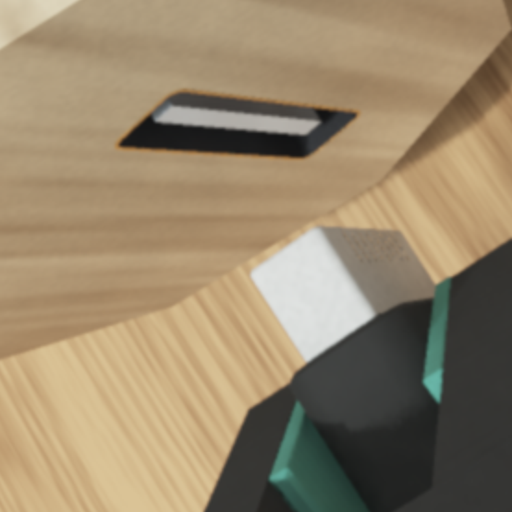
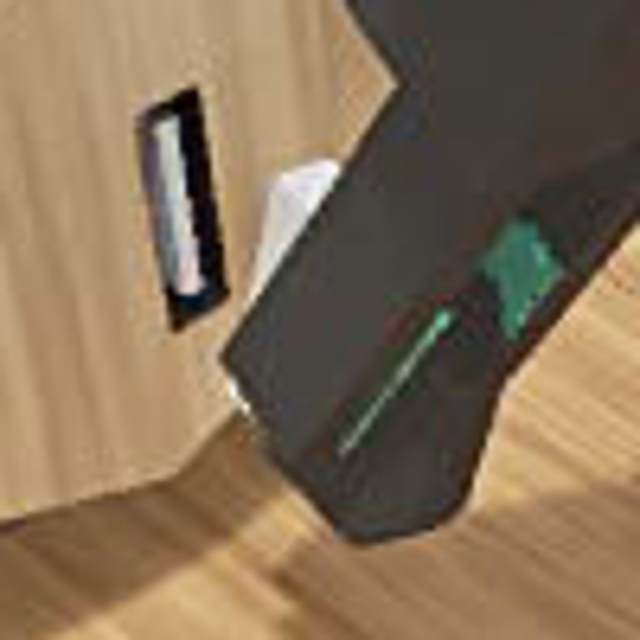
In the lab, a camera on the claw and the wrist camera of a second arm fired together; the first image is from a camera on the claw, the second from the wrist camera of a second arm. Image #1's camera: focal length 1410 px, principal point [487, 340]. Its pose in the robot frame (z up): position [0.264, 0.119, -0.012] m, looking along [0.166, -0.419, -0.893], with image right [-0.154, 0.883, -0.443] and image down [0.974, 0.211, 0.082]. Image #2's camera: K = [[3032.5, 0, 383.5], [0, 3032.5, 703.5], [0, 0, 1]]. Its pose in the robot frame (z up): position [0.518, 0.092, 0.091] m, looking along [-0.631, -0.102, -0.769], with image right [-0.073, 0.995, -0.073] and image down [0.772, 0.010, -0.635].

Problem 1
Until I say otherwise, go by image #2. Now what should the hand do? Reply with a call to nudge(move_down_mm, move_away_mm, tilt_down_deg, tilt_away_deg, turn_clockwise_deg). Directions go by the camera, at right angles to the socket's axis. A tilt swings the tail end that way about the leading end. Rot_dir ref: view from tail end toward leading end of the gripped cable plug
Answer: nudge(0.7, -0.9, -5, -6, -14)

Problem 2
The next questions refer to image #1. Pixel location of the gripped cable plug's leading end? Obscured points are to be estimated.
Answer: [331, 249]

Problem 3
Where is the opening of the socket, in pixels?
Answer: [248, 128]

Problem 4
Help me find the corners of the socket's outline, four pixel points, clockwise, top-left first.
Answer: [112, 146], [174, 90], [362, 112], [307, 158]

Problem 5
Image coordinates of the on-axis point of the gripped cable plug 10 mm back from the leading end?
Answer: [388, 336]

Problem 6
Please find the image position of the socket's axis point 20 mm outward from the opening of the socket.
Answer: [347, 300]

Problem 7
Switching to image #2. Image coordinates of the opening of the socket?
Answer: [184, 212]

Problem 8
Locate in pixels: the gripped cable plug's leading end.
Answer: [277, 277]

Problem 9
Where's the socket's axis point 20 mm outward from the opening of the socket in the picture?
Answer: [298, 303]

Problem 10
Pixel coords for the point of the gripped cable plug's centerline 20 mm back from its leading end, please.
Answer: [395, 392]

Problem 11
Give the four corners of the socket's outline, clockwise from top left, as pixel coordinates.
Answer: [133, 118], [197, 81], [230, 299], [171, 335]

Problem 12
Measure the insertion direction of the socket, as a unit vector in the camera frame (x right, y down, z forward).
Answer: [-0.64, -0.56, 0.53]

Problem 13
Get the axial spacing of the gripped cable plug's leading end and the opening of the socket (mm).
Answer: 14.9 mm

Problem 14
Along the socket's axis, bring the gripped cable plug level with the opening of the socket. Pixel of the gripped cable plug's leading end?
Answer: [192, 211]

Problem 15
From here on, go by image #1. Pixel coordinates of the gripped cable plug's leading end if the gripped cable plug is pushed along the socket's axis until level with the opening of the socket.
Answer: [258, 122]

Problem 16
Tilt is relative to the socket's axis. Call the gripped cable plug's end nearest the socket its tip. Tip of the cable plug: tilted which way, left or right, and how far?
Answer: 3° to the left

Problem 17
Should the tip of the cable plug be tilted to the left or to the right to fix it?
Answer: The tip should be tilted to the right.
